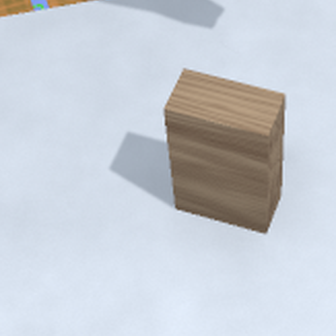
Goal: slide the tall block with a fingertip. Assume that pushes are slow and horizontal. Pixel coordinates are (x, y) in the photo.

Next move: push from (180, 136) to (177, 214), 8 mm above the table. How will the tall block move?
It slides, and turns counterclockwise by about 70° (seen from above).
